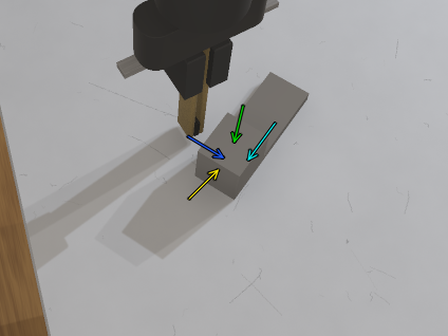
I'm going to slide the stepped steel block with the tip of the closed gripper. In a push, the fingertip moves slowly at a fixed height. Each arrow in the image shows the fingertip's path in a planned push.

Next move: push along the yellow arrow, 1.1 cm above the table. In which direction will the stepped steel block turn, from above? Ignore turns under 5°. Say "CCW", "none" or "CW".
none
